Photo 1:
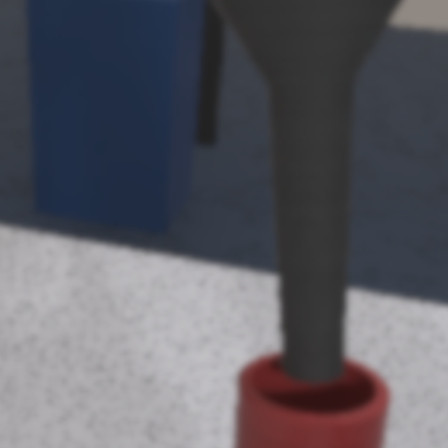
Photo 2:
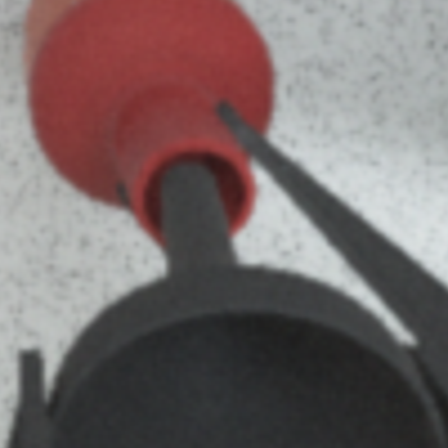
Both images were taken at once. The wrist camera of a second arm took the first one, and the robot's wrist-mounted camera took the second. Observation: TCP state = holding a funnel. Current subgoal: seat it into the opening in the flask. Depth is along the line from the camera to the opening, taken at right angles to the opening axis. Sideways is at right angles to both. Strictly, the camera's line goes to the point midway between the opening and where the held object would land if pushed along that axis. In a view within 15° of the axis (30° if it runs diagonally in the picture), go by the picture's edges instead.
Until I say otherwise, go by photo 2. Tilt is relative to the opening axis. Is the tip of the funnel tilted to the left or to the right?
The tip is tilted to the right.

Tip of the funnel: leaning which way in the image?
Right

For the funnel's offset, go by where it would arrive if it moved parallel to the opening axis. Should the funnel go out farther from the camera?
Yes
